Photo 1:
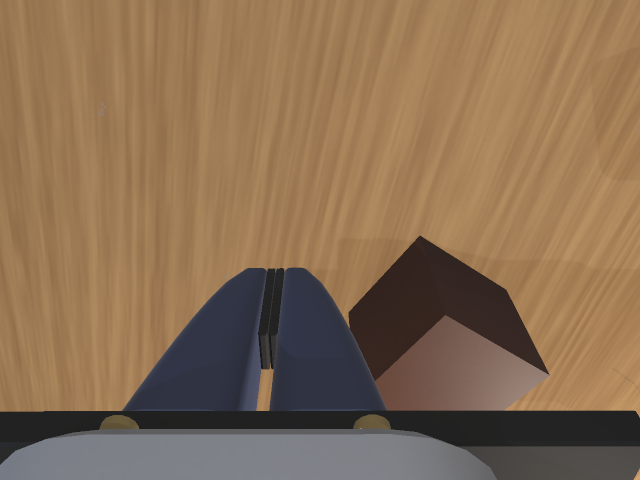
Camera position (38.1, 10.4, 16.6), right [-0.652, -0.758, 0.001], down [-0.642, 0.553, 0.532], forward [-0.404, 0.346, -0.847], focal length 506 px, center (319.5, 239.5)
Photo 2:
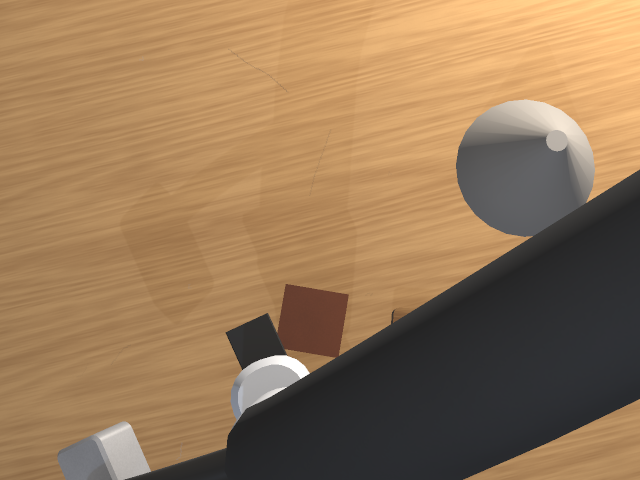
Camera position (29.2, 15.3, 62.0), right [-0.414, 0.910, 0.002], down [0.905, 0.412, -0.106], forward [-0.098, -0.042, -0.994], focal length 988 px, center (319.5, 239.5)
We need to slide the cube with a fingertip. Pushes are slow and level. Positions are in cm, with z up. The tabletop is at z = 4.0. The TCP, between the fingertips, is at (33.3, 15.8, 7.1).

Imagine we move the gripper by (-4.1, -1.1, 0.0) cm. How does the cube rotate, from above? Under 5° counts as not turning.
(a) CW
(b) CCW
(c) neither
c
